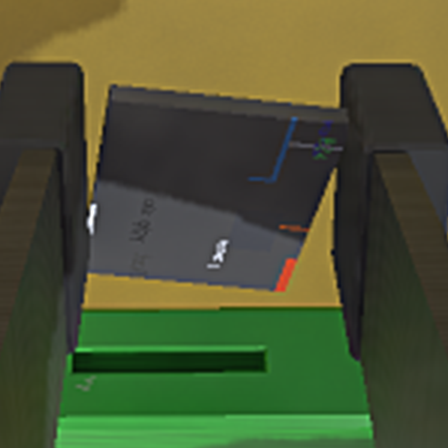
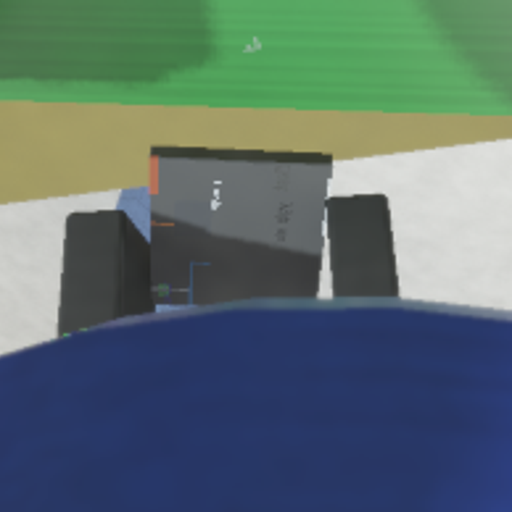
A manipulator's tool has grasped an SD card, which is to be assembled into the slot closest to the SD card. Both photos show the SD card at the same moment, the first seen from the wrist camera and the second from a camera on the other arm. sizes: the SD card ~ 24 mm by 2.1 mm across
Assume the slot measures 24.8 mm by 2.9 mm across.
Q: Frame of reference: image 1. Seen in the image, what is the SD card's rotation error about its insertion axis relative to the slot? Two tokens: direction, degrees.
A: clockwise 4
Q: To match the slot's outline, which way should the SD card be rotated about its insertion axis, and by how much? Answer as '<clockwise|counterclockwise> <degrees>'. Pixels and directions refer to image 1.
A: counterclockwise 4
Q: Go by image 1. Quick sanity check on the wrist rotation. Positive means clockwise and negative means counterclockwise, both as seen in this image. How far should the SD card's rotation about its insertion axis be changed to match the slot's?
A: -4°
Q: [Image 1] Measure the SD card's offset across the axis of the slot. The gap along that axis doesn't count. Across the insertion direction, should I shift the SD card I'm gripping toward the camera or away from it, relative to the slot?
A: I should shift it toward the camera.
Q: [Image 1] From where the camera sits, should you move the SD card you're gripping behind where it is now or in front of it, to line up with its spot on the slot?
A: In front
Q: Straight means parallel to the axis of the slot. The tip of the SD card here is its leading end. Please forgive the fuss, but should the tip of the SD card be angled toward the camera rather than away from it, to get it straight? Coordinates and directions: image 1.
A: No
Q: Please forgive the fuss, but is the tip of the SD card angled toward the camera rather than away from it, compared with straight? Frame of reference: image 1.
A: Yes
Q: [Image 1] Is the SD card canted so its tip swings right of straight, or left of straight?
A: Left
